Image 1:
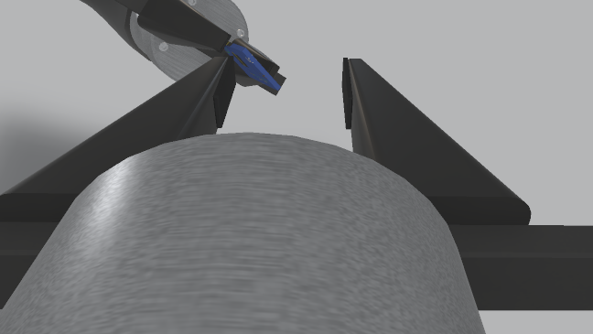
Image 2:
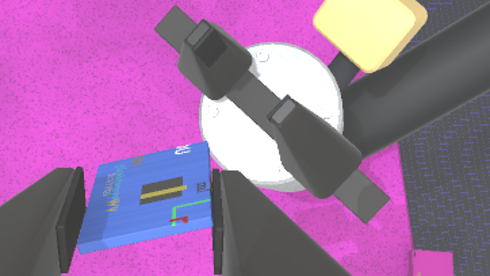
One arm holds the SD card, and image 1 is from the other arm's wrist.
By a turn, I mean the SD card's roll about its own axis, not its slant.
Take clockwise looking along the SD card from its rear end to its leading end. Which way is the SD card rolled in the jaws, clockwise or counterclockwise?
Counterclockwise
